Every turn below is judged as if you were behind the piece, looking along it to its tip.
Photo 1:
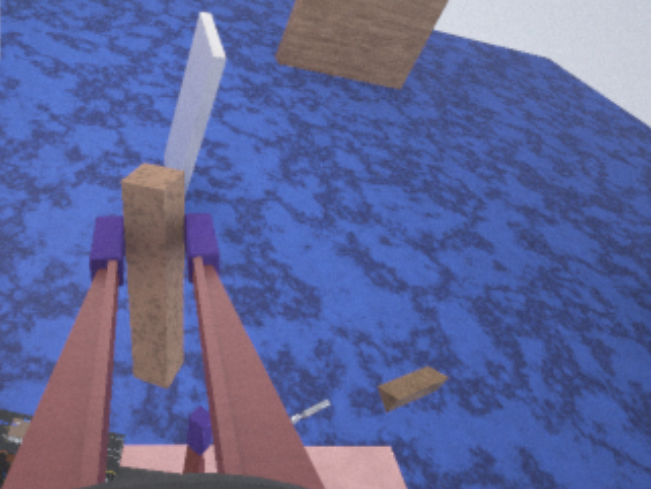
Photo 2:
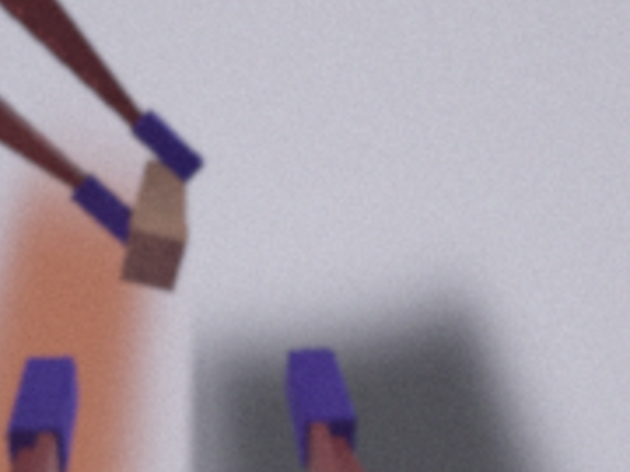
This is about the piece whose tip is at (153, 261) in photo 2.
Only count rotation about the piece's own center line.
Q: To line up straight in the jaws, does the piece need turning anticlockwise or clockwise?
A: Anticlockwise
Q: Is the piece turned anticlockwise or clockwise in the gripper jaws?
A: Clockwise
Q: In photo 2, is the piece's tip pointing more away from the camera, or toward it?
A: Toward
